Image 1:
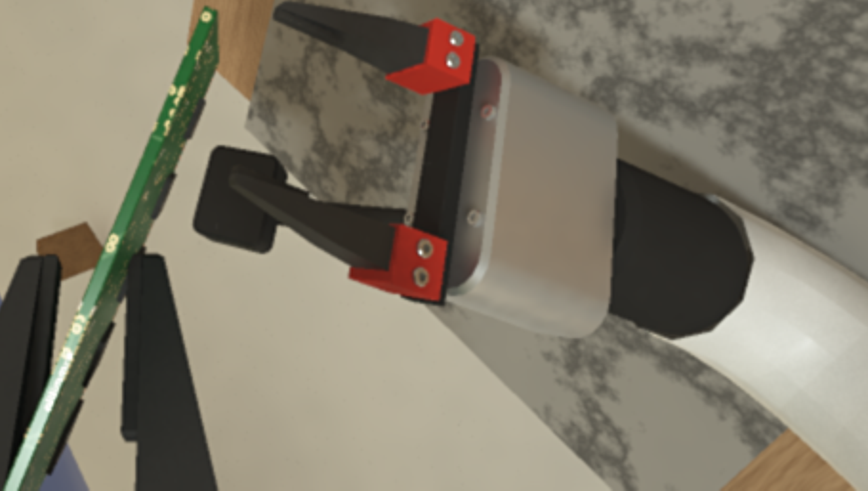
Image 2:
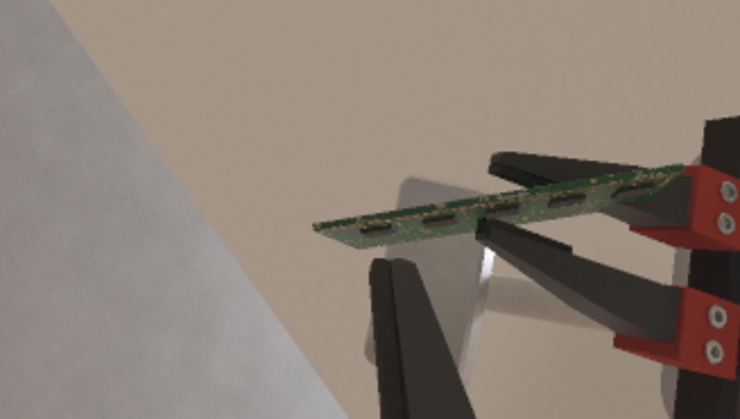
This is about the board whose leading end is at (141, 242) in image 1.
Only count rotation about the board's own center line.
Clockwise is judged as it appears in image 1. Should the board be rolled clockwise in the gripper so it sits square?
no
